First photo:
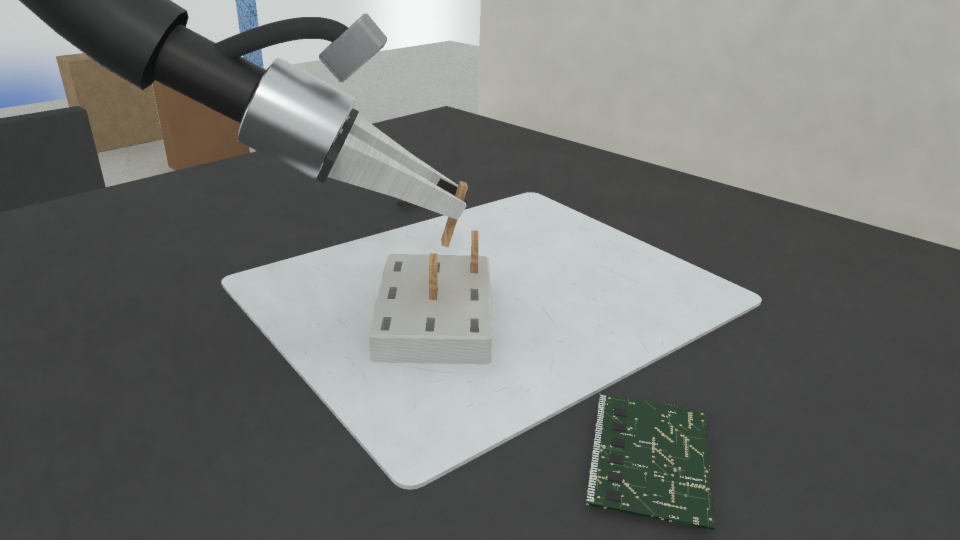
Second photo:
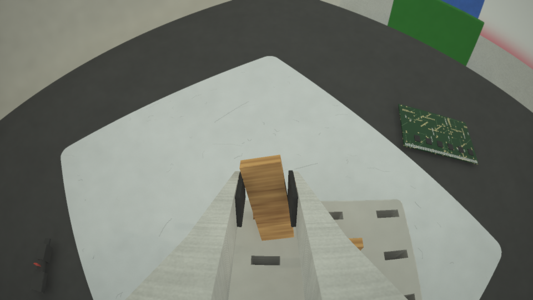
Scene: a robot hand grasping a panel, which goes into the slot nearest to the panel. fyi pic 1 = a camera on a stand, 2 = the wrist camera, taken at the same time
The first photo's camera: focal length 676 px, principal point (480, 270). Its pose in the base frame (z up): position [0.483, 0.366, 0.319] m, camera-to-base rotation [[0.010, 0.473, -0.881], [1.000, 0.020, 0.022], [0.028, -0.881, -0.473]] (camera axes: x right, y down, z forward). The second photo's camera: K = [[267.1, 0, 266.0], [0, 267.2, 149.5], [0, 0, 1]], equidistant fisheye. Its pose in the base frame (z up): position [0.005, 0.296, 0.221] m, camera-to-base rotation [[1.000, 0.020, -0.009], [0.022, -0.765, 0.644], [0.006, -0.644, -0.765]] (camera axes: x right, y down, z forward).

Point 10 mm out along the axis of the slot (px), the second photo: (265, 255)
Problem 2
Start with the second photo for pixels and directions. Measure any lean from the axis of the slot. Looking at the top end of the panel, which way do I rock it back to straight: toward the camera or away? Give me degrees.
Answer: Toward the camera, 16°
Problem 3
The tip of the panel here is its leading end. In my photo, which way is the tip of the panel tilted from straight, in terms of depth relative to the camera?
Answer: Toward the camera
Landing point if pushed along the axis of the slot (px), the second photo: (276, 249)
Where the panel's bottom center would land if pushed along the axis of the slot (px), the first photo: (444, 271)
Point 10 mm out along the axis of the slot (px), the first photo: (436, 256)
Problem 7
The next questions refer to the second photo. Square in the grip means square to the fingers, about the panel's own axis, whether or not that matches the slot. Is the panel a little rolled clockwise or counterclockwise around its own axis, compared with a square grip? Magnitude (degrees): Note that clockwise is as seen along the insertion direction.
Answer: 0°
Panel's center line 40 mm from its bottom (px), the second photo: (263, 177)
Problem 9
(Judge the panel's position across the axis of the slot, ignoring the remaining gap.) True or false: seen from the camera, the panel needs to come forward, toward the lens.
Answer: True
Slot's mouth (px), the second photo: (265, 260)
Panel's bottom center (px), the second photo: (277, 235)
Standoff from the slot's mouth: 24.4 mm
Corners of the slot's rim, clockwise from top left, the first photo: (433, 262), (440, 262), (439, 272), (431, 272)
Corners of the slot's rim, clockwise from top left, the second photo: (251, 255), (280, 256), (280, 265), (250, 264)
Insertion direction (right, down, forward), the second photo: [-0.01, 0.64, 0.76]
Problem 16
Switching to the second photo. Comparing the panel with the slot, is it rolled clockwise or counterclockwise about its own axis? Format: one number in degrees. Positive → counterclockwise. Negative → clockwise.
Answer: 2
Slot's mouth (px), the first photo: (436, 267)
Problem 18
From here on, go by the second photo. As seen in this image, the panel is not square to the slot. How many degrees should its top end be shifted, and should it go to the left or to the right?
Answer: 12 degrees, to the right
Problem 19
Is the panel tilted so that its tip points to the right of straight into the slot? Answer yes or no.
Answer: yes
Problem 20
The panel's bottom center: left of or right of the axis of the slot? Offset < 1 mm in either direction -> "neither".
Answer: Right
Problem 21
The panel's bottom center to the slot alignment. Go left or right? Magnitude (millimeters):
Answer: Left, 5.9 mm
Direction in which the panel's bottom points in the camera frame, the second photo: [0.18, 0.83, 0.53]
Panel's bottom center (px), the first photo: (444, 243)
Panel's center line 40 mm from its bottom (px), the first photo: (460, 195)
